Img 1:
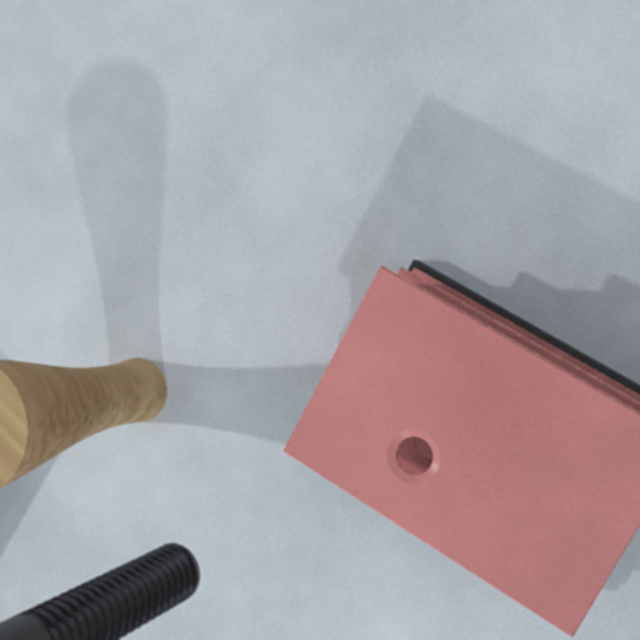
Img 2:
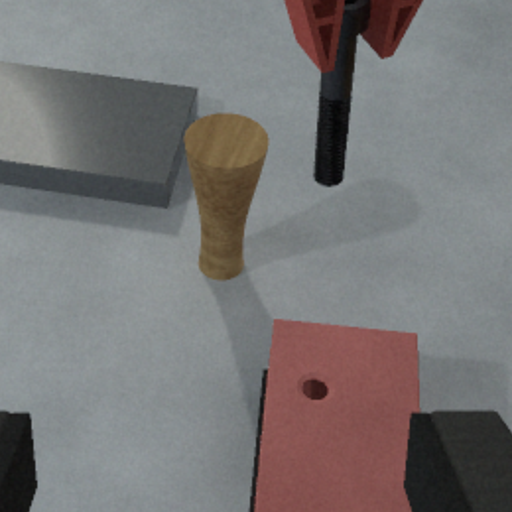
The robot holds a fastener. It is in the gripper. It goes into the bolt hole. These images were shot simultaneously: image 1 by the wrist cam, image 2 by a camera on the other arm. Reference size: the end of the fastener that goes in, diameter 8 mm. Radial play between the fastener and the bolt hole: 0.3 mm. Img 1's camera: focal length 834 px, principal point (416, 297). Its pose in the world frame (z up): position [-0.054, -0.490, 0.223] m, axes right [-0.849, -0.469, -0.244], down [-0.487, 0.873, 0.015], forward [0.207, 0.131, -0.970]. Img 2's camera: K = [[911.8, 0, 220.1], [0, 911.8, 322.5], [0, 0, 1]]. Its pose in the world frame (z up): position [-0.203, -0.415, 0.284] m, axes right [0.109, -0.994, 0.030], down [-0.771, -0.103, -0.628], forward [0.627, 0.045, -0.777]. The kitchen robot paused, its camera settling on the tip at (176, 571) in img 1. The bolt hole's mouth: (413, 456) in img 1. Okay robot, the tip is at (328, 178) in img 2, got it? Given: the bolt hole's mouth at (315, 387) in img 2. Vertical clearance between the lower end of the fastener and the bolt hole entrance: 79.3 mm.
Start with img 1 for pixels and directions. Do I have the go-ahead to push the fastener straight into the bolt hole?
Not yet. Tilt the fastener's tail end 6.0° to the right, pivoting on its tip. Move the fastener 12.2 mm to the right. Then push it straight in.
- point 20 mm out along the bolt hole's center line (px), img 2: (322, 349)
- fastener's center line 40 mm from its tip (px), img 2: (340, 37)
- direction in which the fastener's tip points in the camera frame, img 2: [0.01, 0.70, 0.71]
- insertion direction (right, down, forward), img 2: [-0.03, 0.63, 0.78]
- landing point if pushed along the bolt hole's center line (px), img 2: (299, 359)
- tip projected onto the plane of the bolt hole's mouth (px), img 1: (360, 454)

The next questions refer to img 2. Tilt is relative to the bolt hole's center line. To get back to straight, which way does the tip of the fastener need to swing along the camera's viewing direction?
Away from the camera
